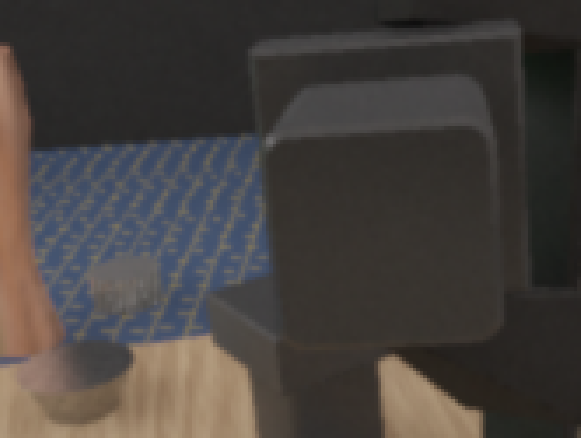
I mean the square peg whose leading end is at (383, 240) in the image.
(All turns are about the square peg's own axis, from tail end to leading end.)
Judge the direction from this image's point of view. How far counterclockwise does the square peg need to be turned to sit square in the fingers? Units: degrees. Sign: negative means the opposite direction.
-5

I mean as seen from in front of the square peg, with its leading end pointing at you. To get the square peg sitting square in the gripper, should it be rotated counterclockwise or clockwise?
clockwise

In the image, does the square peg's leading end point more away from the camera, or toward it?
toward
